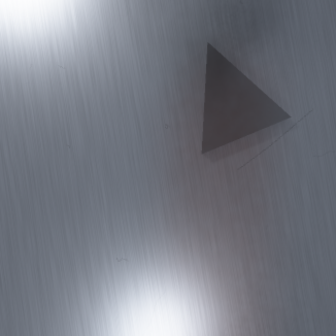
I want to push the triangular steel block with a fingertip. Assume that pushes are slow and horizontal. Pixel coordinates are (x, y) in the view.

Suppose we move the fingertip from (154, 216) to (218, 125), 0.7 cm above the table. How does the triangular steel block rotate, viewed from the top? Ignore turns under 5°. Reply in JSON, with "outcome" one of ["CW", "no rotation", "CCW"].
{"outcome": "no rotation"}
